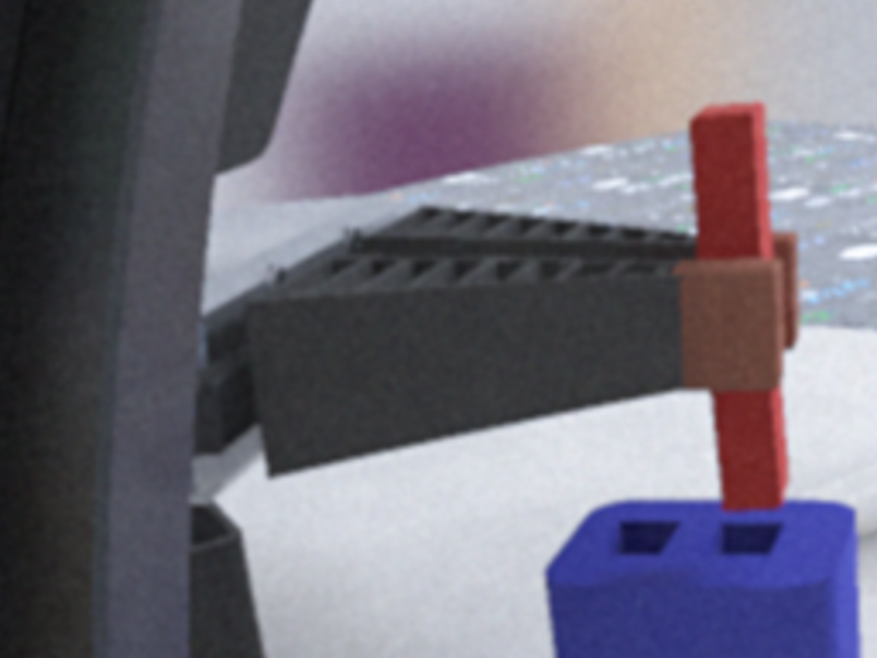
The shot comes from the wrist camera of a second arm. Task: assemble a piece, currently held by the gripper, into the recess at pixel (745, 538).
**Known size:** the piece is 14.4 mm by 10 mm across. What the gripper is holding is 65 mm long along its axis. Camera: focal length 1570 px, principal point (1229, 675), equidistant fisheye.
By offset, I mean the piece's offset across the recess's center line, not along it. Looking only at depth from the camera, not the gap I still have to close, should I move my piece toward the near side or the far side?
Toward the far side.

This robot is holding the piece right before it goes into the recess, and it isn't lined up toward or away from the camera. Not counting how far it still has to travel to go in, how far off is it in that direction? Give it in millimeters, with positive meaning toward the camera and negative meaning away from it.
+6.5 mm

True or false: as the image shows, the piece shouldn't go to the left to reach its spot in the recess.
False

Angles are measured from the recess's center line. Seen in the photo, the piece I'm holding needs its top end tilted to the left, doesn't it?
No

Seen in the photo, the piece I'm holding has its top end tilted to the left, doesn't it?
Yes
